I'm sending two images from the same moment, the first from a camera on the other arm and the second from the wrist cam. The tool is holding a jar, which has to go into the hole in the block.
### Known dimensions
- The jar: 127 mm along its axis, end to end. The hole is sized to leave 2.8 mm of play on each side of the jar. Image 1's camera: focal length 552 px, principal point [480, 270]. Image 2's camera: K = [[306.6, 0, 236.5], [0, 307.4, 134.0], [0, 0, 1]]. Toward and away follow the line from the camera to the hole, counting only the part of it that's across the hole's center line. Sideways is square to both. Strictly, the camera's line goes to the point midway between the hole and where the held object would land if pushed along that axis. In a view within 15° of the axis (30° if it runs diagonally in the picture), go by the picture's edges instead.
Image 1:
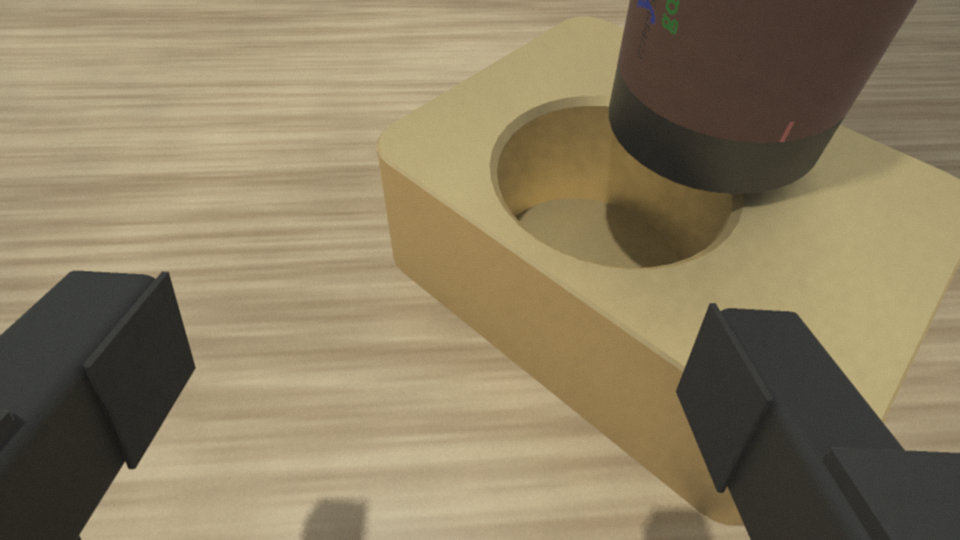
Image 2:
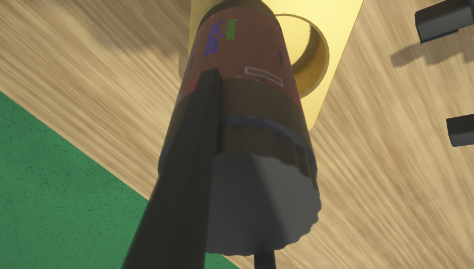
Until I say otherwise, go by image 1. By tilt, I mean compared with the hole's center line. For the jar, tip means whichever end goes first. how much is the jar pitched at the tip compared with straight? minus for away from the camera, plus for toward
-2°

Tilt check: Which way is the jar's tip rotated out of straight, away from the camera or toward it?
The tip is rotated 2° away from the camera.

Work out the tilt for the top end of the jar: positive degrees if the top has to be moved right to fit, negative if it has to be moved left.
+2°

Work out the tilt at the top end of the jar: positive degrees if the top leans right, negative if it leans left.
-2°

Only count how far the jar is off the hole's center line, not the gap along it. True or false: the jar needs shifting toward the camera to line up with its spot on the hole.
True

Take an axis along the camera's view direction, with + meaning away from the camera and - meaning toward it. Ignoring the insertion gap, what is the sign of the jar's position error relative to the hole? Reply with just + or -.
+

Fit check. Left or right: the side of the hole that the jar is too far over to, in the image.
Right

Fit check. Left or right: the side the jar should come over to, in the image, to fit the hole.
Left
